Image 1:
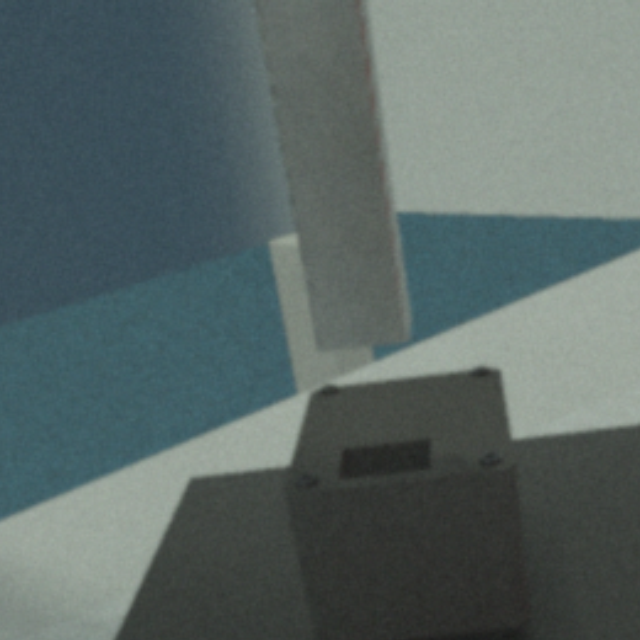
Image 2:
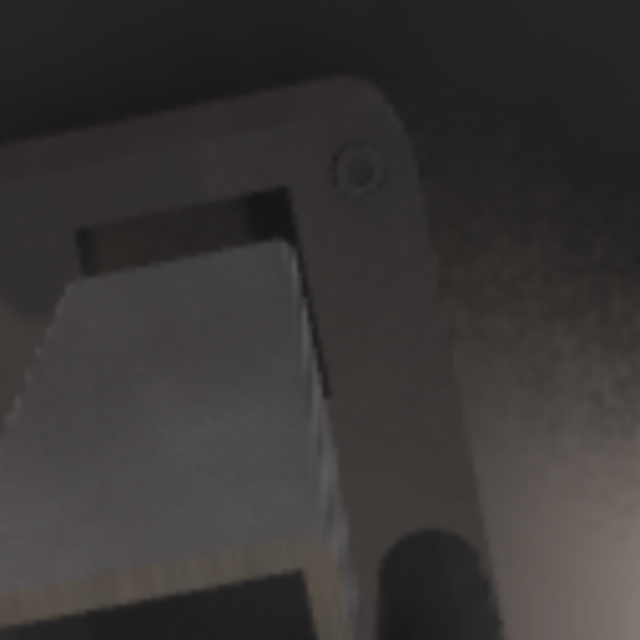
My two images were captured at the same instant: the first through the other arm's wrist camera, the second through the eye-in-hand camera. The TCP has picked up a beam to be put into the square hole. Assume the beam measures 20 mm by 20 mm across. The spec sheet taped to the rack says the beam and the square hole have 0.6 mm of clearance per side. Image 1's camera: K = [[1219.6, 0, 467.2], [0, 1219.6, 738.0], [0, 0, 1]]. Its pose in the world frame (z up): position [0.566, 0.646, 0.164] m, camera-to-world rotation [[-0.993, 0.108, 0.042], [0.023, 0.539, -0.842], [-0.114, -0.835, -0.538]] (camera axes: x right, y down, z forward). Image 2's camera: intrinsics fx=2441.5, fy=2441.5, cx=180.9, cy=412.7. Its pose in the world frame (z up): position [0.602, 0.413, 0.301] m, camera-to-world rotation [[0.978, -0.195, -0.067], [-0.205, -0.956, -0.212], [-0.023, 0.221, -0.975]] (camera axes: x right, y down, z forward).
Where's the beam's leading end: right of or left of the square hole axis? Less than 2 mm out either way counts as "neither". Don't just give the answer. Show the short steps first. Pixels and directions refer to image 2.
Tip at (199, 373), square hole at (202, 313)
Gap along the axis ≈ 28.5 mm
Pushed straight in, it lands at (204, 313)
Its miss has a component of 1.4 px right
Scale that way ≈ 10.31 px/mm
Offset = 1.4 / 10.31 = 0.1 mm
Final answer: neither

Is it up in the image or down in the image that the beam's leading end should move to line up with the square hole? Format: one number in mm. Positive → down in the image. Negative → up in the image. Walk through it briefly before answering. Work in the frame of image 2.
Tip at (199, 373), square hole at (202, 313)
Gap along the axis ≈ 28.5 mm
Pushed straight in, it lands at (204, 313)
Its miss has a component of 0.3 px up in the image
Scale that way ≈ 10.15 px/mm
Offset = 0.3 / 10.15 = 0.0 mm
Final answer: 0.0

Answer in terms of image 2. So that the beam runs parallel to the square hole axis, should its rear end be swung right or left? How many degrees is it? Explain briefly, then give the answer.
Tip at (199, 373)
50 mm back along its center line: (185, 521)
If it were straight, that would be at (187, 530)
The difference has a component of 2.0 px left
At about 15.24 px/mm, that's 2.0 / 15.24 = 0.1 mm
Its rear end leans asin(0.1 / 50) = 0° that way
Final answer: 0°
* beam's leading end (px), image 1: (365, 334)
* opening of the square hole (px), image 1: (385, 458)
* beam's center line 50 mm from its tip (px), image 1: (324, 78)
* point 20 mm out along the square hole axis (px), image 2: (199, 354)
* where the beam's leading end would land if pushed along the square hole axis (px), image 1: (384, 458)

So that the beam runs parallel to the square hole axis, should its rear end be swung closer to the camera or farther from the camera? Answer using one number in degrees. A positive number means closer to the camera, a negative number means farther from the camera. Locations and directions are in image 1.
-1
